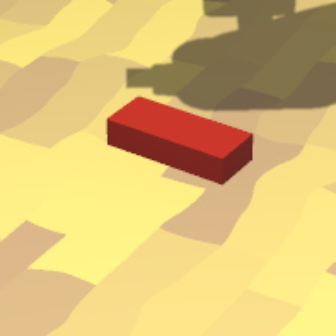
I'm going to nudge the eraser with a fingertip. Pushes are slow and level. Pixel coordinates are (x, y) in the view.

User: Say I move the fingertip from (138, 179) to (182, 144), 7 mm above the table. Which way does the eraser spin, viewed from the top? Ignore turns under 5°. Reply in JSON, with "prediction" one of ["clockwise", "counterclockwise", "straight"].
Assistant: {"prediction": "counterclockwise"}
